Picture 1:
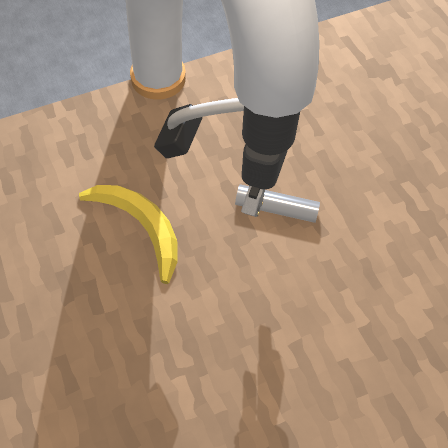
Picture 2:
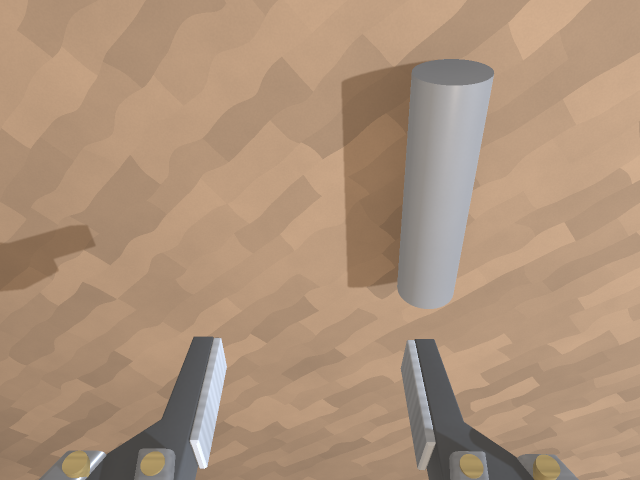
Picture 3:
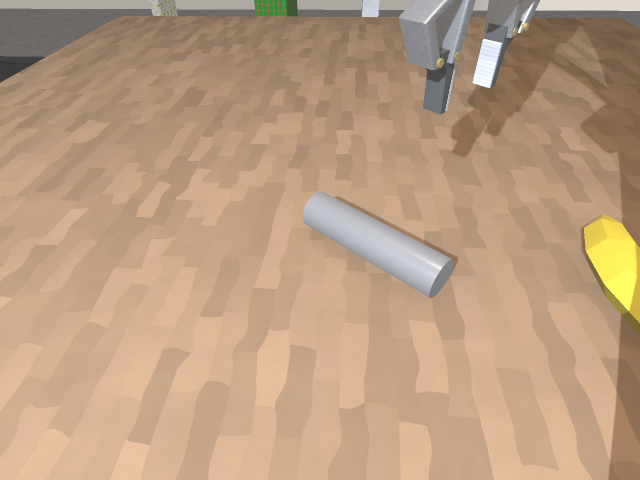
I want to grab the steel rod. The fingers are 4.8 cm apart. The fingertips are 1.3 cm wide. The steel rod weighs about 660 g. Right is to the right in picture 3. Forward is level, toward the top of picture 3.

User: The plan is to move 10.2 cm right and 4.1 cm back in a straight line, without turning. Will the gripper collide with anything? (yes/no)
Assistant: no
